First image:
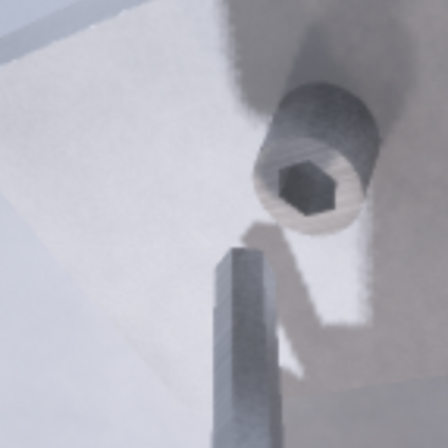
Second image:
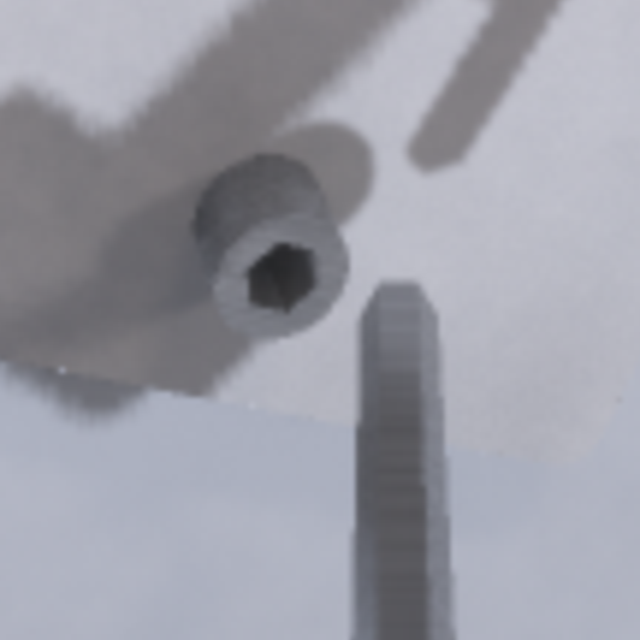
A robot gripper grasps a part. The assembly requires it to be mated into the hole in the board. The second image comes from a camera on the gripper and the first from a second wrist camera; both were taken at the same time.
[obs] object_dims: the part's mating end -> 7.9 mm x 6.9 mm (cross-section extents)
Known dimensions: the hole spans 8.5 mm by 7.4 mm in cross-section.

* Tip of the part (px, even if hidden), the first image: [244, 269]
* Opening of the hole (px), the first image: [307, 189]
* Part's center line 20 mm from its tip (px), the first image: [246, 369]
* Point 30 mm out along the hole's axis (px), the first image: [243, 366]
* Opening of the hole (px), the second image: [282, 277]
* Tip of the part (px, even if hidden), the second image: [399, 312]
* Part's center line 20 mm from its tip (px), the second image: [400, 444]
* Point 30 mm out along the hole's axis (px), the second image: [369, 504]
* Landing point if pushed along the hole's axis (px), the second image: [376, 263]
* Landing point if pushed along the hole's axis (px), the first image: [260, 229]
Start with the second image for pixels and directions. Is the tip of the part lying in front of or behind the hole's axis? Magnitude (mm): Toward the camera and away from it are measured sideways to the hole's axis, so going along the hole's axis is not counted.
4.0 mm behind
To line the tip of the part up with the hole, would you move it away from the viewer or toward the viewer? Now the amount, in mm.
4.0 mm toward
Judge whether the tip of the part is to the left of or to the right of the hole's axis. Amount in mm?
9.4 mm right
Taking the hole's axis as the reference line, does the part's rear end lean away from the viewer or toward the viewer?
Toward
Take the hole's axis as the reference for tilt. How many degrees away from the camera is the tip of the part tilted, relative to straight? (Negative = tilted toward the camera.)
13°
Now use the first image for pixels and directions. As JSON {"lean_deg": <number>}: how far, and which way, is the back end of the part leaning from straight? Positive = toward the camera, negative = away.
{"lean_deg": 15}
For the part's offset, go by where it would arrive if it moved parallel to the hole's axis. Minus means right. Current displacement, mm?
3.9 mm
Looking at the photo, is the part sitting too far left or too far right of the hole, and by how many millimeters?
Too far left, 3.9 mm
